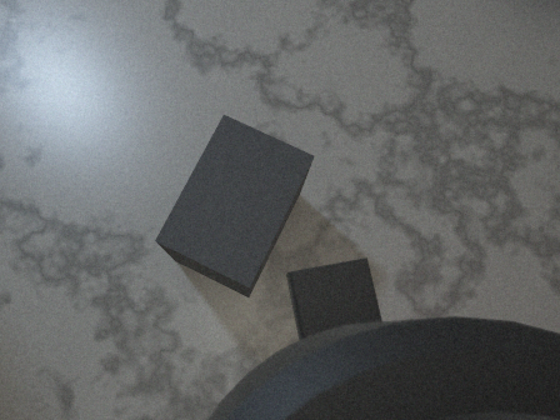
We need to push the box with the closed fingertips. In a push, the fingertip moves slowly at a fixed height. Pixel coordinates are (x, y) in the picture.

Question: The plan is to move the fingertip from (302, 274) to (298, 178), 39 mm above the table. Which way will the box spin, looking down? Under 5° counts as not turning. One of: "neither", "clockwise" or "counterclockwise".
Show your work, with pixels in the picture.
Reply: In the picture, it goes mostly up.
The center of mass is at (237, 214).
The push's line passes right of the center of mass.
Pushing up, right of the center of mass, turns it counterclockwise.
Answer: counterclockwise
